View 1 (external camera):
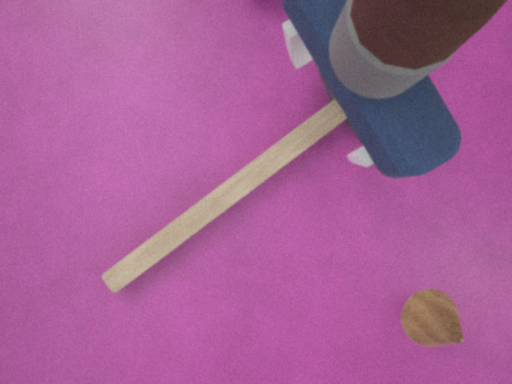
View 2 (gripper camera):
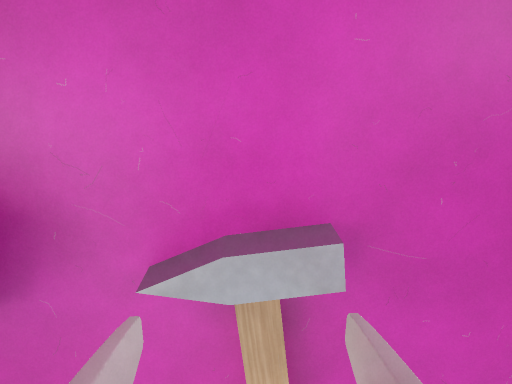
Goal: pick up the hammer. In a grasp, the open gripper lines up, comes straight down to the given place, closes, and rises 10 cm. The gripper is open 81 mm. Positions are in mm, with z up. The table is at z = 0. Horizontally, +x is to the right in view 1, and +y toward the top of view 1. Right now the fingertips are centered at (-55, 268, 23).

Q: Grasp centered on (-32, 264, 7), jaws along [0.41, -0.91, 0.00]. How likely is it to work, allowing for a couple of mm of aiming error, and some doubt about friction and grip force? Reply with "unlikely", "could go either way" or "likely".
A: unlikely
